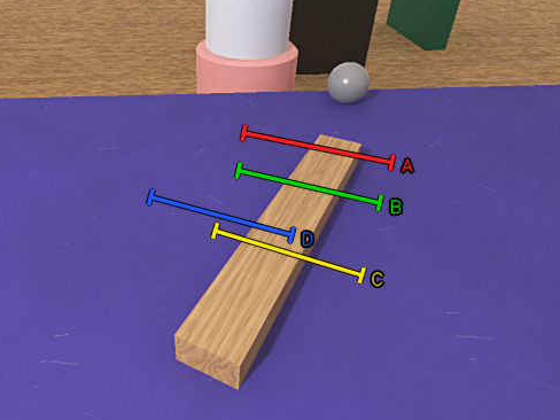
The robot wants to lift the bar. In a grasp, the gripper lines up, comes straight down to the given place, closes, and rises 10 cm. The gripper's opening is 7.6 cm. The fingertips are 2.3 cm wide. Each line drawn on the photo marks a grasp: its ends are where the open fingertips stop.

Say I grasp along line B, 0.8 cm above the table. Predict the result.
It's held firmly, and lifts cleanly.
